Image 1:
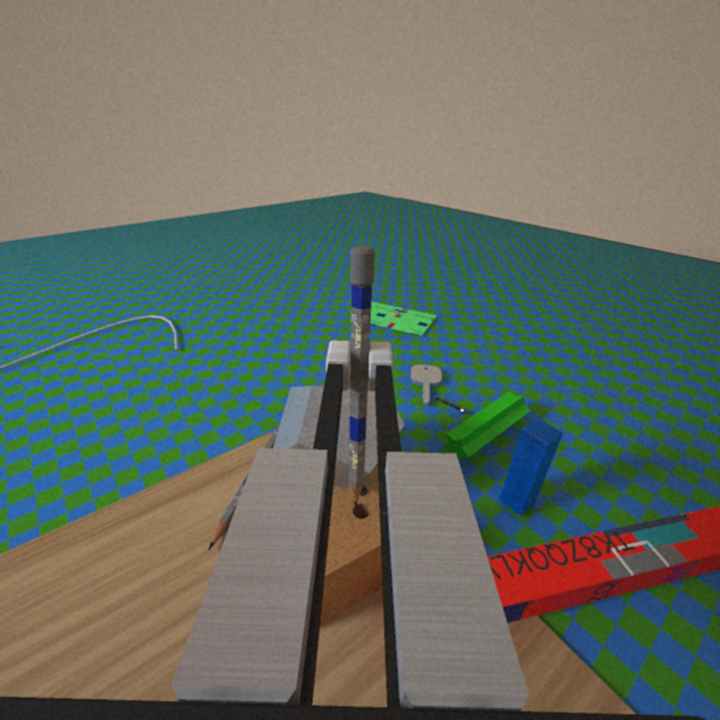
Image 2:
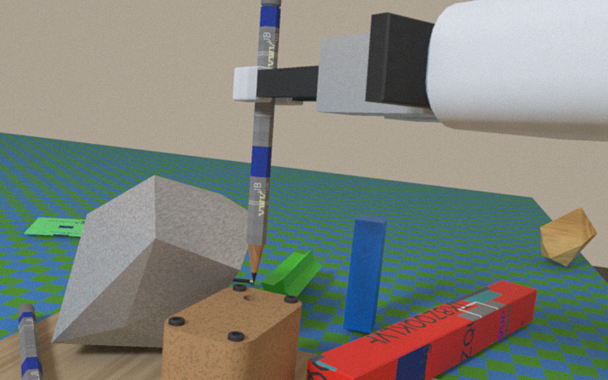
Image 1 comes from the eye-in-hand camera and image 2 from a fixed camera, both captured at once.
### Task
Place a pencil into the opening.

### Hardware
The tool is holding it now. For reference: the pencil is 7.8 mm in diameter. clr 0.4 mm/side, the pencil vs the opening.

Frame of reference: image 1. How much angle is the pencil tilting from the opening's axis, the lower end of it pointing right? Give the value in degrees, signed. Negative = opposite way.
-1
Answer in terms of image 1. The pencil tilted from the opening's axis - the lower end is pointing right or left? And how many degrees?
1° left
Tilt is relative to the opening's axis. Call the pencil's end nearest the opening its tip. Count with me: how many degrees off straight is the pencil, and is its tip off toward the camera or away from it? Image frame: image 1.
4 degrees, toward the camera.
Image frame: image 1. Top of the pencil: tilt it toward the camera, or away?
Toward
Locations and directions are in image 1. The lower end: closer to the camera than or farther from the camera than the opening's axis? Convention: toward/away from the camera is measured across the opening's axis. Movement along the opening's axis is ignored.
closer
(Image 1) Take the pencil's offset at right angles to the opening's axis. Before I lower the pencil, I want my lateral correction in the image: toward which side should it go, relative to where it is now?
The right.
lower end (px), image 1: [355, 505]
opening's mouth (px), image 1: [361, 510]
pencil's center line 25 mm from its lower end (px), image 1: [356, 466]
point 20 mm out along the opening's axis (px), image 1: [361, 483]
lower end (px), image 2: [253, 281]
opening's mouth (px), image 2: [253, 298]
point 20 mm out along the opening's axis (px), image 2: [258, 250]
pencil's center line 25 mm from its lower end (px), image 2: [257, 219]
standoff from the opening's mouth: 0.8 cm
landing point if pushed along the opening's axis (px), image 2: [252, 301]
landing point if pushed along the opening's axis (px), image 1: [355, 516]
